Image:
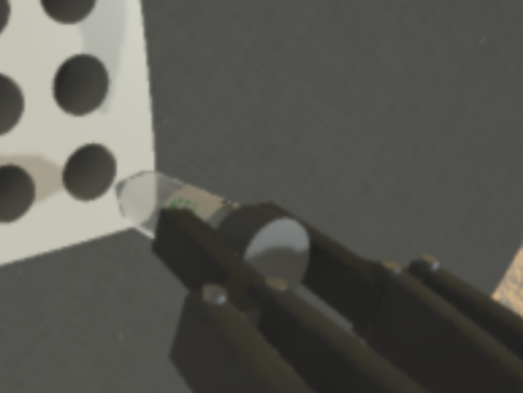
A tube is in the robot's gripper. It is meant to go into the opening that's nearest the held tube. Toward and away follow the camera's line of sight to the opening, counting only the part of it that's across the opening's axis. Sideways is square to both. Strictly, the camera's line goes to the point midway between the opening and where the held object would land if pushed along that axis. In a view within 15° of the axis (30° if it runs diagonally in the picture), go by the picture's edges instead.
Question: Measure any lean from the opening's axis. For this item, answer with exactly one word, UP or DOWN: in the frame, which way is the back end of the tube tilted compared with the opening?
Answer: UP

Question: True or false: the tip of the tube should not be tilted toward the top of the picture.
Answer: False

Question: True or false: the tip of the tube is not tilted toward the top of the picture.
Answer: True

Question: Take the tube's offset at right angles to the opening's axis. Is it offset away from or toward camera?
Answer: Away

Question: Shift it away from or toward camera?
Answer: Toward
